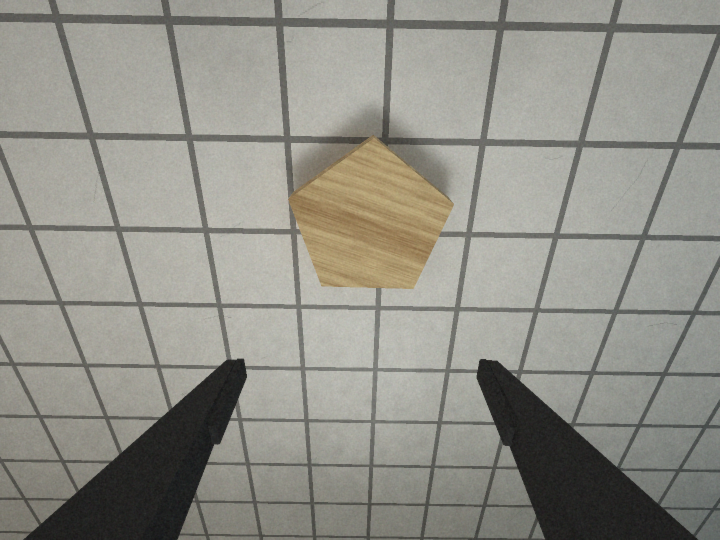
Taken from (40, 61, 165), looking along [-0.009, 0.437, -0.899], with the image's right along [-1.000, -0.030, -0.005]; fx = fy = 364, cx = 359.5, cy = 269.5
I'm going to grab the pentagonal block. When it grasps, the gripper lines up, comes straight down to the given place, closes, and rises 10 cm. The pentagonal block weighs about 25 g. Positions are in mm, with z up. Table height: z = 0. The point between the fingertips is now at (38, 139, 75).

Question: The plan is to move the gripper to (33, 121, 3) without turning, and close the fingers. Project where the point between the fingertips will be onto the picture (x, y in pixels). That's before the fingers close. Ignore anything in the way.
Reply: (373, 234)

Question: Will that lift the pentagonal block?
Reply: Yes

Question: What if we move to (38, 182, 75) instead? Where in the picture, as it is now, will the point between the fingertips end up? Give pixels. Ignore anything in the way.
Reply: (357, 459)

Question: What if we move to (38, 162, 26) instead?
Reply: (360, 335)

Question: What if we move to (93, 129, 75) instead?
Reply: (180, 336)

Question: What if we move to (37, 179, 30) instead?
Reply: (360, 369)
